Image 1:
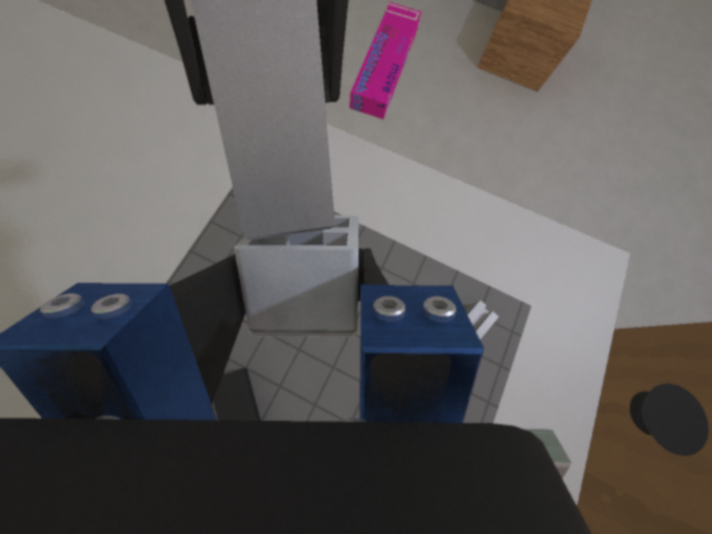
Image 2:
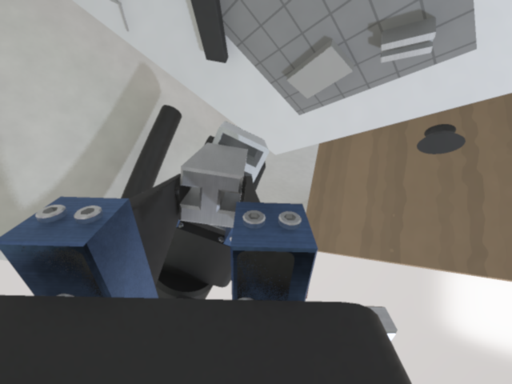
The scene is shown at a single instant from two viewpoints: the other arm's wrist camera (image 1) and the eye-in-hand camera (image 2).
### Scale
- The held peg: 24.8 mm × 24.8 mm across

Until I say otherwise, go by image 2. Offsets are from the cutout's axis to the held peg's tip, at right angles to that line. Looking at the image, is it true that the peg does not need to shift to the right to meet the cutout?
No
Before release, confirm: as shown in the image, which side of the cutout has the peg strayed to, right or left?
Left
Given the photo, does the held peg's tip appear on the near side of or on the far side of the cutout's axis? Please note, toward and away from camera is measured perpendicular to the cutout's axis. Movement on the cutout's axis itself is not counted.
far side
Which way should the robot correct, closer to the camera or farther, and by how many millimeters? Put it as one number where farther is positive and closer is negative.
-2.0 mm
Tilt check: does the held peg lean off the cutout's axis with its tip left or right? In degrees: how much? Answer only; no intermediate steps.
right, 3 degrees
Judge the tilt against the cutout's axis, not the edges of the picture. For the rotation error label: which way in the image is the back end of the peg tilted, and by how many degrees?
Left, 3°
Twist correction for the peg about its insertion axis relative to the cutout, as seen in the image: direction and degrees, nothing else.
clockwise 17°
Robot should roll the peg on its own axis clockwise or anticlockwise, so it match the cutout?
clockwise
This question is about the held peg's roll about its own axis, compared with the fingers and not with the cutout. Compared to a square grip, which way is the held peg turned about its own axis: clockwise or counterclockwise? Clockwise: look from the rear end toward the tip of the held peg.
clockwise
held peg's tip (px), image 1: [288, 223]
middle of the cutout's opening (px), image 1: [305, 229]
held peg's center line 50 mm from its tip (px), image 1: [257, 22]
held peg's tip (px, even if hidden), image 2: [225, 164]
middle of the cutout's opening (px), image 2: [234, 162]
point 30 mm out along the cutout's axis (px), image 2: [232, 178]
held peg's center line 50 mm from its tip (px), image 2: [210, 197]
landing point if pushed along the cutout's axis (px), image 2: [226, 163]
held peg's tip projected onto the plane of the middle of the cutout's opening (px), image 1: [289, 232]
